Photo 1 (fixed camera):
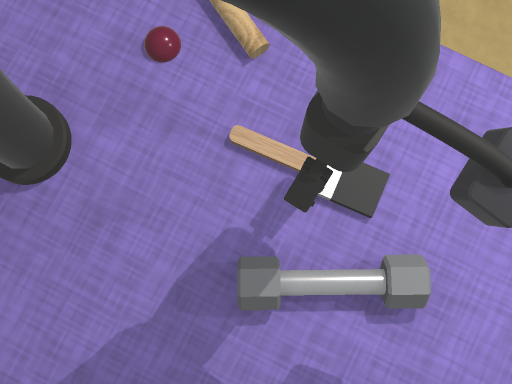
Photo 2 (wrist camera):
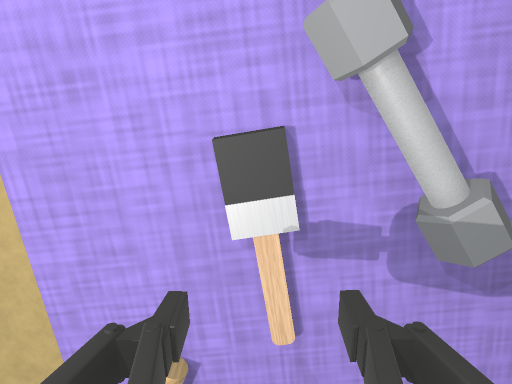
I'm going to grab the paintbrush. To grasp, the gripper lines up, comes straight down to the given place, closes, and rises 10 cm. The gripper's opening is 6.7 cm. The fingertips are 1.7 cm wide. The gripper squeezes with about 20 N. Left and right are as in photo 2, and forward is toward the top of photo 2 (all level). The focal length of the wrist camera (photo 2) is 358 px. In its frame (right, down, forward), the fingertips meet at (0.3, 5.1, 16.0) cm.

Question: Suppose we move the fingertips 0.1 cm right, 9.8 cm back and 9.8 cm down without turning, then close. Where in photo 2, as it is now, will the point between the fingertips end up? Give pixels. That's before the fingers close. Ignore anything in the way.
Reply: (262, 337)

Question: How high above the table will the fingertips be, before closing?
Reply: 0.5 cm

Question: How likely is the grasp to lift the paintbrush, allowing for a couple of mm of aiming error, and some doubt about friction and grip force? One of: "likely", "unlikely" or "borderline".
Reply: likely
